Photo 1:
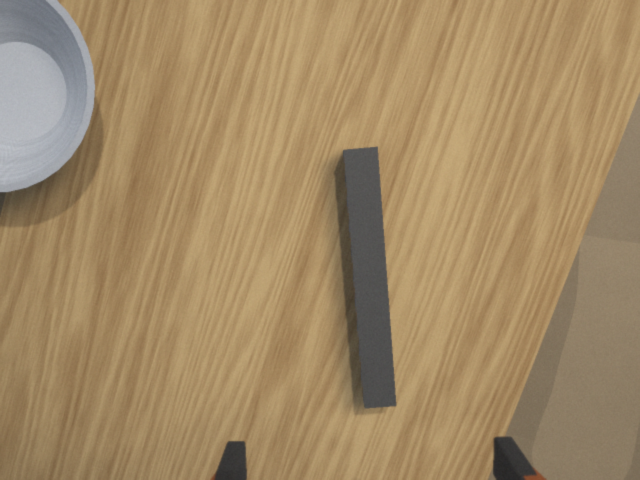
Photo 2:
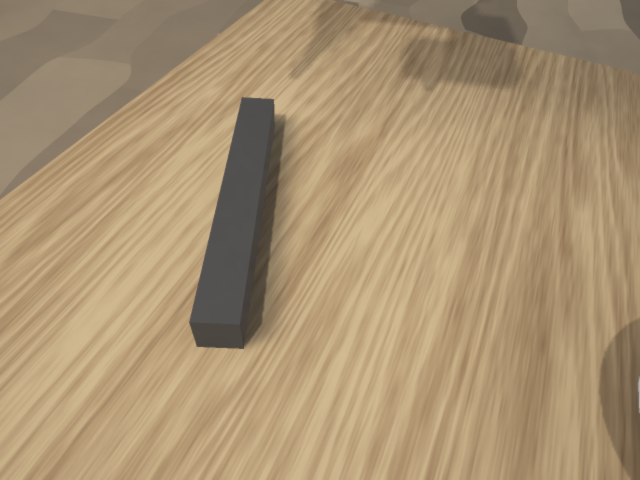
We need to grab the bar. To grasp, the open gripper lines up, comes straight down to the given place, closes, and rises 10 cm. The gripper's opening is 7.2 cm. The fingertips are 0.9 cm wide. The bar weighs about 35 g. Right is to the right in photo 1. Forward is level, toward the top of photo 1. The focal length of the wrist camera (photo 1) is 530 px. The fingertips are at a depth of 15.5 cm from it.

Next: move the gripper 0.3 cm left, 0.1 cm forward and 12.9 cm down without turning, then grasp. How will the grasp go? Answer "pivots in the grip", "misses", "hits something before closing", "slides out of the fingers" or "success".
success

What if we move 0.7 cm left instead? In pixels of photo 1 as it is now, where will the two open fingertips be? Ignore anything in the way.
(223, 459) and (469, 455)

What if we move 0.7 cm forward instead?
(246, 437) and (493, 433)

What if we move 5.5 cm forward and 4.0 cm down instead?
(261, 254) and (464, 249)

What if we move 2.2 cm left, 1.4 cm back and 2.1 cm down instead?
(190, 465) and (404, 461)

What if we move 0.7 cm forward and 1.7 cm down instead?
(254, 413) and (477, 409)
